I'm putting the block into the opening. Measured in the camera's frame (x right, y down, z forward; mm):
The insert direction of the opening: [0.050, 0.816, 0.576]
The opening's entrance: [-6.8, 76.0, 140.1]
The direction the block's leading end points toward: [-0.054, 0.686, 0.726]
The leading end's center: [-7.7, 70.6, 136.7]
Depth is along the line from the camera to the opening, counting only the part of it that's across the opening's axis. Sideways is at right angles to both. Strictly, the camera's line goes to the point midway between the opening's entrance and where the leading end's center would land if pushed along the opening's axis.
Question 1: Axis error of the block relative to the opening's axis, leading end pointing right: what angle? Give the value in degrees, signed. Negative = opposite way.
-4
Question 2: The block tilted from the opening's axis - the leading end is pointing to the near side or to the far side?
Far side
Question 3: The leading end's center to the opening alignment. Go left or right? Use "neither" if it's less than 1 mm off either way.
neither
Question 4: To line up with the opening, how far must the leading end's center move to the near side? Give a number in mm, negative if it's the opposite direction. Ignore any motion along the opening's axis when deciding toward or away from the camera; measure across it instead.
0.4
